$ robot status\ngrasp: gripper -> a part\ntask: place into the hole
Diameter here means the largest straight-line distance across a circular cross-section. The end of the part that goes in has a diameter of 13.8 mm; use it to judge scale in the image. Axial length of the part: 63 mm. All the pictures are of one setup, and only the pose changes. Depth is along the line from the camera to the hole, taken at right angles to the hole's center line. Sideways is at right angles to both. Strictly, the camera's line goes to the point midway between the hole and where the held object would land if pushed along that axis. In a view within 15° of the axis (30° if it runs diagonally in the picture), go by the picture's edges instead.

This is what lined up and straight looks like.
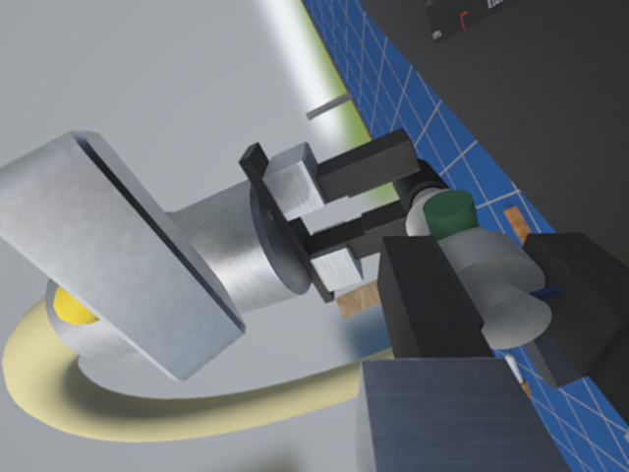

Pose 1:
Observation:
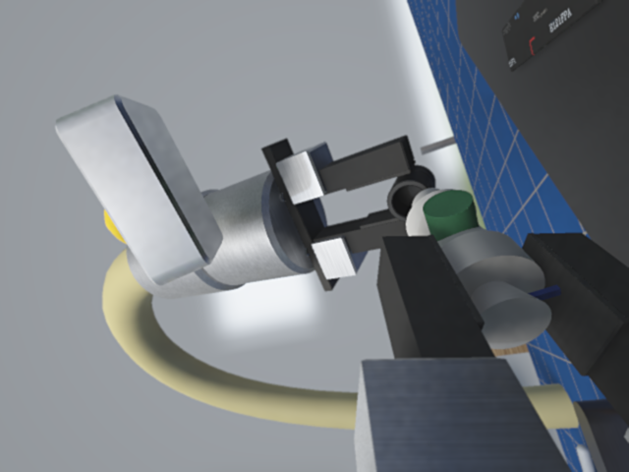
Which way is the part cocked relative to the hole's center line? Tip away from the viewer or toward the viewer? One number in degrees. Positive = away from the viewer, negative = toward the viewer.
-4

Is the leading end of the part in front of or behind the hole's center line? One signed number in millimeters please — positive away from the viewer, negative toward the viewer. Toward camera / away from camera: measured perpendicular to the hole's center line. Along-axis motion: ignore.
-2.9

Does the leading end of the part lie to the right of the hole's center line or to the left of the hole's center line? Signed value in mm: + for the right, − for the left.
7.7
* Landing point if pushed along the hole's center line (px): [429, 199]
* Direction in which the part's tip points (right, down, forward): [0.00, -0.54, 0.84]

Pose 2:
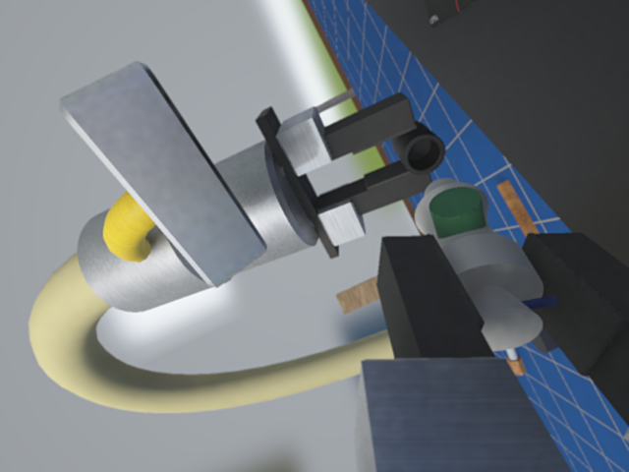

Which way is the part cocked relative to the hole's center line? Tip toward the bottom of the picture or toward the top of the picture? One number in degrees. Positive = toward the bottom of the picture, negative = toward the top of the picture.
-7

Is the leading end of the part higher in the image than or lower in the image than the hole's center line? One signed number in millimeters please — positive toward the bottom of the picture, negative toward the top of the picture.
6.0
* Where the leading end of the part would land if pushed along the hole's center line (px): [422, 168]
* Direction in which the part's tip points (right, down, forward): [0.09, -0.63, 0.77]

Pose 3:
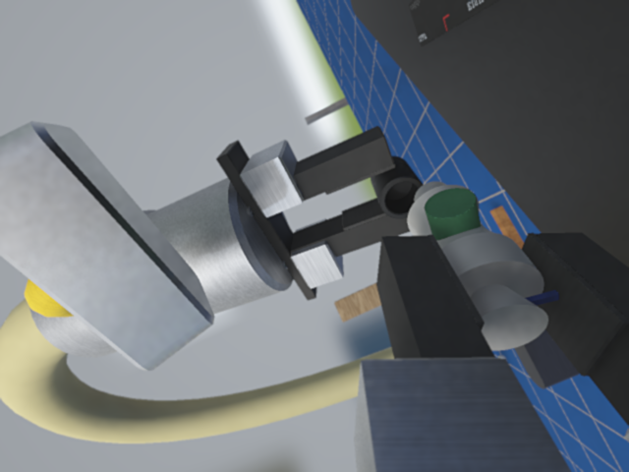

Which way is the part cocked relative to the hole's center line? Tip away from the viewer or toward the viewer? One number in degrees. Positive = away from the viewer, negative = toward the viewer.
-4

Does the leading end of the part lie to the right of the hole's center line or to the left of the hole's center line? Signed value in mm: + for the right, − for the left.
9.7
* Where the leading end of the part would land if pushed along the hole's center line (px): [429, 193]
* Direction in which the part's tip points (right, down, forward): [0.01, -0.60, 0.80]

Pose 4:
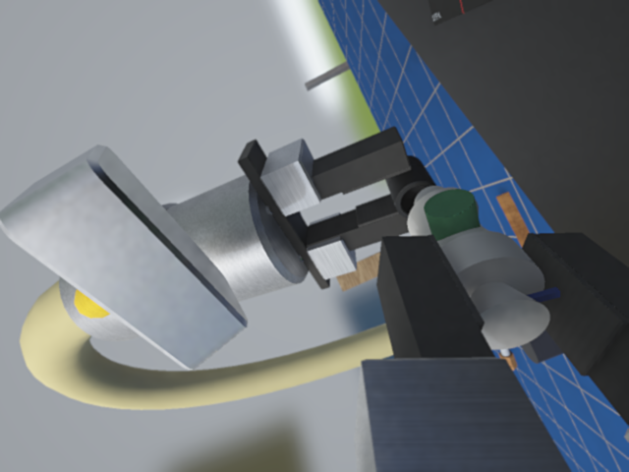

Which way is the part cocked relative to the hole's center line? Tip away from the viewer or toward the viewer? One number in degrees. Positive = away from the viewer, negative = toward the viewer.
3

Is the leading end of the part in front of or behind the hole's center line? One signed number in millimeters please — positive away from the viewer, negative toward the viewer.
-2.2

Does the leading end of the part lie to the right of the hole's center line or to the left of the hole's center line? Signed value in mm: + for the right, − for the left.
4.6
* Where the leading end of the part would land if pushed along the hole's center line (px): [426, 192]
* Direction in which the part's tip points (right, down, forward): [0.02, -0.56, 0.83]

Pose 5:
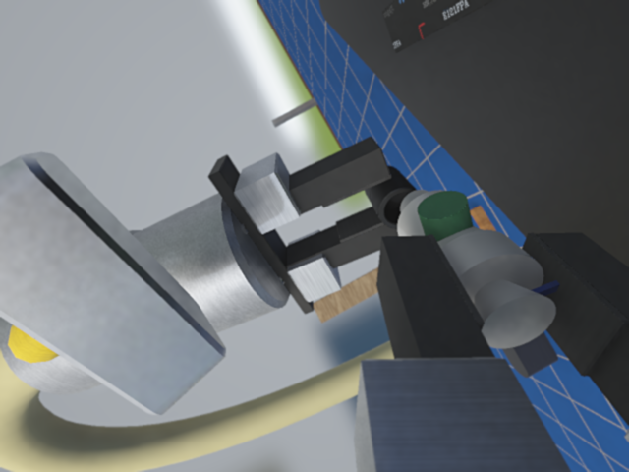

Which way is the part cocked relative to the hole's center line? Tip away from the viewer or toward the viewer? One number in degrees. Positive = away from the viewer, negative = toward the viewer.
0

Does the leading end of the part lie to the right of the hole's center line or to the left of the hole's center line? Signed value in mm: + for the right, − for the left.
5.6
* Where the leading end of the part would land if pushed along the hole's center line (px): [415, 203]
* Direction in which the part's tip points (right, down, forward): [-0.10, -0.52, 0.85]

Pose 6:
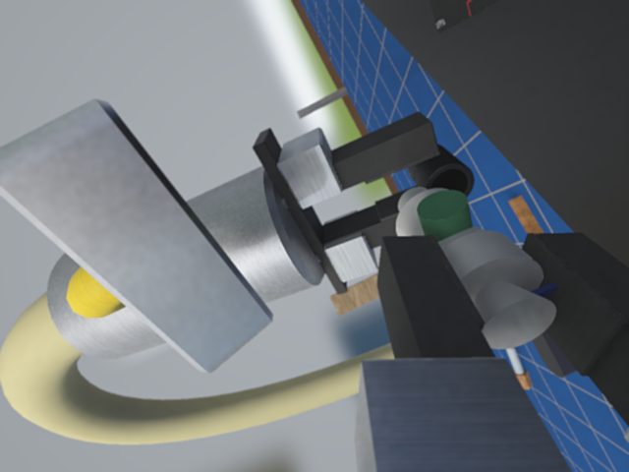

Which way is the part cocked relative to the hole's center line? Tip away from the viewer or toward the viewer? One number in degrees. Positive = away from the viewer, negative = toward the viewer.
-4

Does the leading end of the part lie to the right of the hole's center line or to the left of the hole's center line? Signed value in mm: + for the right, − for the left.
-13.9
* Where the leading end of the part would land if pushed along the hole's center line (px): [413, 201]
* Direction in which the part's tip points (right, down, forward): [-0.13, -0.55, 0.83]

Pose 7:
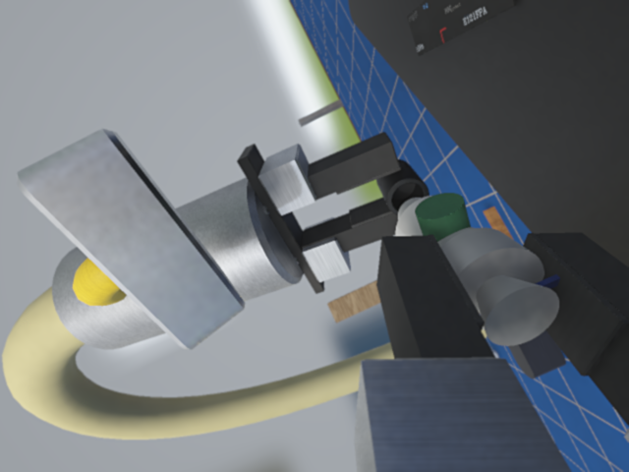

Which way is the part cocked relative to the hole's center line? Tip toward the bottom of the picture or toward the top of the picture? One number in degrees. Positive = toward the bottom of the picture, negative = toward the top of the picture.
5

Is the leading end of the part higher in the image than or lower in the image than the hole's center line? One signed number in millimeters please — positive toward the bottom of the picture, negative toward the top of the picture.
-0.7

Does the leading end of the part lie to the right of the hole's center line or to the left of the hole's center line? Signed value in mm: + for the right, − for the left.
-2.1
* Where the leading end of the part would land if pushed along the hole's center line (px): [403, 197]
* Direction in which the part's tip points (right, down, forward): [-0.12, -0.45, 0.89]
